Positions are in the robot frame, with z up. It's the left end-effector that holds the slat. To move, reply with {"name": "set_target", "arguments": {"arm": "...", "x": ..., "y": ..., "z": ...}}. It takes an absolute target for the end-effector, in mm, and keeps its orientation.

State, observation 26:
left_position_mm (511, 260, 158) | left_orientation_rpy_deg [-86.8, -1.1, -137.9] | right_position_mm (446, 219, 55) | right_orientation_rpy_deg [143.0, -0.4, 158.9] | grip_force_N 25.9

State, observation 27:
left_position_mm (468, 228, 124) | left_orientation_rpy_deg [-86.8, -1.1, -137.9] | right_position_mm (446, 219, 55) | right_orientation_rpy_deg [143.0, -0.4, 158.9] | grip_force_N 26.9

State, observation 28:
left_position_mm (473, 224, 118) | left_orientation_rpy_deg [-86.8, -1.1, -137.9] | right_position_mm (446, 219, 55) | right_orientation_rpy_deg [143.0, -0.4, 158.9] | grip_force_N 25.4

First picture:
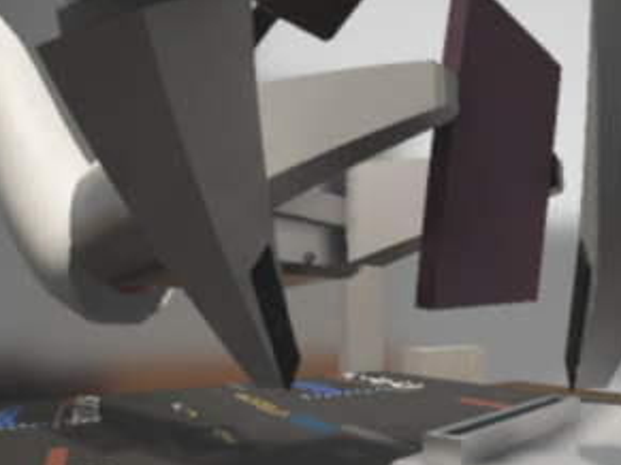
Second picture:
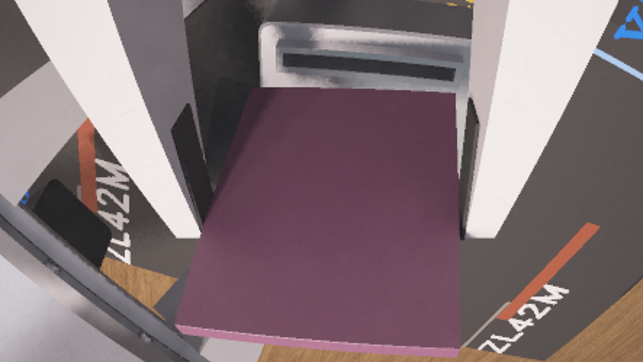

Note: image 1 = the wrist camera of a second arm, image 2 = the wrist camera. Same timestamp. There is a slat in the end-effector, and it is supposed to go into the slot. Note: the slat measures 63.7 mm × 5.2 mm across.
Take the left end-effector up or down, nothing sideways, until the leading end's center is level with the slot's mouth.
{"name": "set_target", "arguments": {"arm": "left", "x": 473, "y": 224, "z": 87}}

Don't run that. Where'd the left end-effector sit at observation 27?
(468, 228, 124)
